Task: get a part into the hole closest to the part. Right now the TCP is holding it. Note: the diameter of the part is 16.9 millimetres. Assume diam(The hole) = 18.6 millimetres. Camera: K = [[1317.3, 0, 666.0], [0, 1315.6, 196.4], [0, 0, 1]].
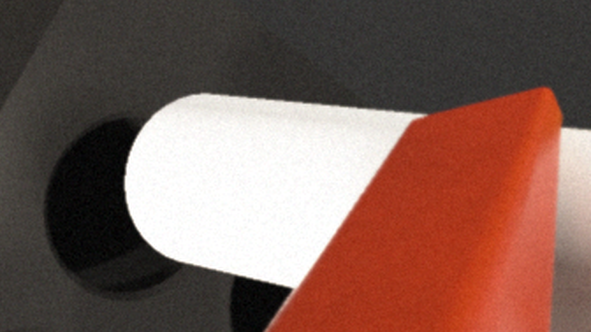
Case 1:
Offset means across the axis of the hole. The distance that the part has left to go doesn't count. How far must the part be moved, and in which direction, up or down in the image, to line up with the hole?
4 mm down

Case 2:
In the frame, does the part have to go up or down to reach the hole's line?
It has to go down in the frame.
